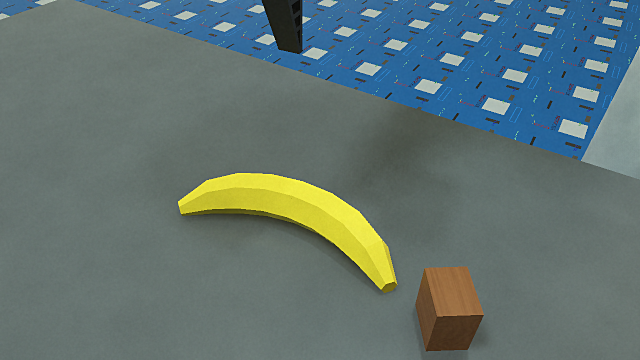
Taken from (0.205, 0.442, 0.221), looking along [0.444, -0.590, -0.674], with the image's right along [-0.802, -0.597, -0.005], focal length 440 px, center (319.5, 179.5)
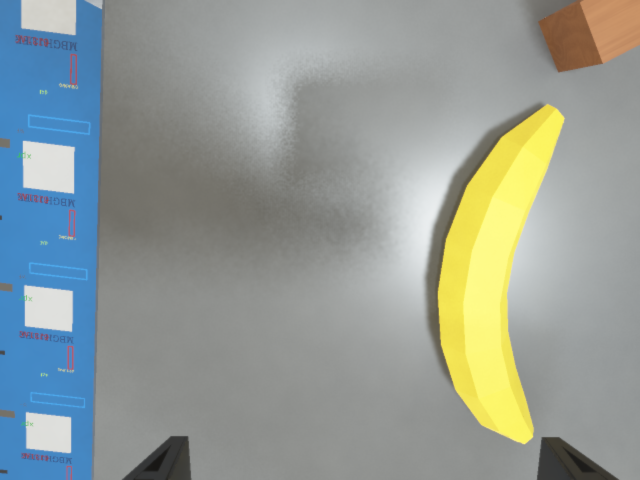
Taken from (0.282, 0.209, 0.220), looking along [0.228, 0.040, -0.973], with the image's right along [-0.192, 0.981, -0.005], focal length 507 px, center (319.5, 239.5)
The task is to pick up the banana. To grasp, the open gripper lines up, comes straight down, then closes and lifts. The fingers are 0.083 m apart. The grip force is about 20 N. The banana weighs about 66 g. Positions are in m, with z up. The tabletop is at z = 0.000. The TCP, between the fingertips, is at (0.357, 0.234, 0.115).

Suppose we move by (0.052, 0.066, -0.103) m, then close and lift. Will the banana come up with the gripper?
No.

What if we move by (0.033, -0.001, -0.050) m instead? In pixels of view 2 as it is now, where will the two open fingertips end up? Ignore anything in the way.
(211, 445) and (448, 446)

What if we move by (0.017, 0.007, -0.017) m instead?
(223, 473) and (520, 474)
